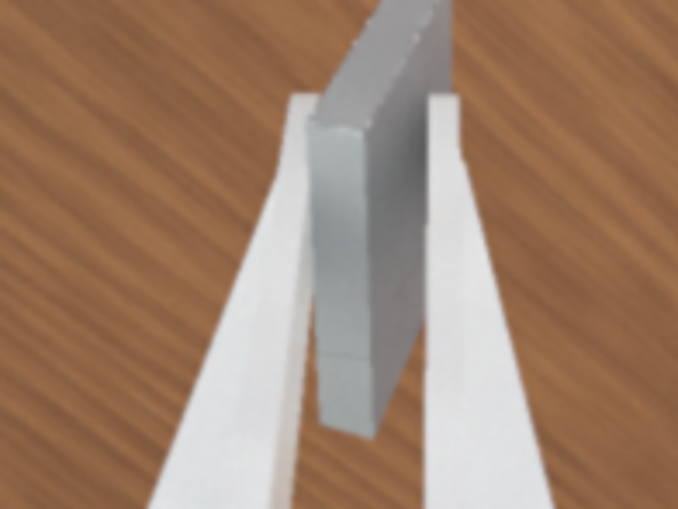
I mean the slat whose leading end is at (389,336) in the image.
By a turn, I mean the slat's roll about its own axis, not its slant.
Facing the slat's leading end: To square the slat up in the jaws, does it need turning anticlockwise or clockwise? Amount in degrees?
Clockwise, 18 degrees
